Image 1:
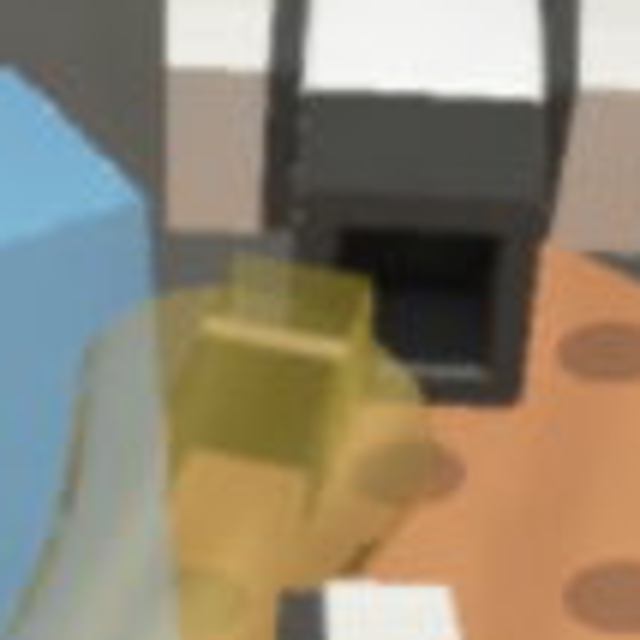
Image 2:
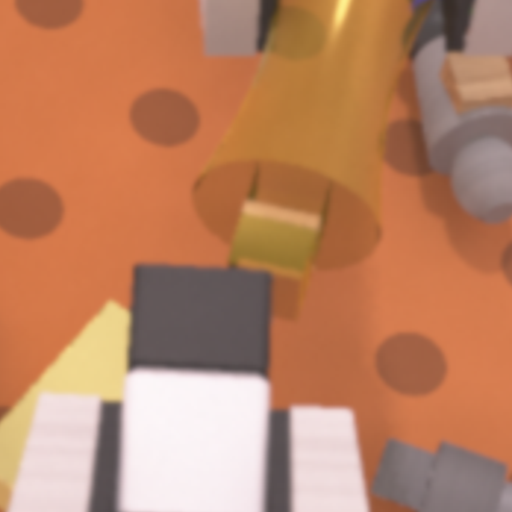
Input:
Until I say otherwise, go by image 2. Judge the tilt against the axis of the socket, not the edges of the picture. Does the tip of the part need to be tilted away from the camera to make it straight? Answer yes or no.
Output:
yes
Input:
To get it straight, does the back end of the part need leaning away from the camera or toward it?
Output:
Toward the camera
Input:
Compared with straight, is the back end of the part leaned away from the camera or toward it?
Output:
Away from the camera
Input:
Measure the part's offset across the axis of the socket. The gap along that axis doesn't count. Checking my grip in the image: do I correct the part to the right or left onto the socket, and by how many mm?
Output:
Left, 5.2 mm
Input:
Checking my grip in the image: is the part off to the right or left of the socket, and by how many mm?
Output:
Right, 5.2 mm
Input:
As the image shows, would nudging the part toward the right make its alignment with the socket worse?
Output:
Yes
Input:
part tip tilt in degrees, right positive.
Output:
-12.3
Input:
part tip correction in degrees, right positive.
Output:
12.3
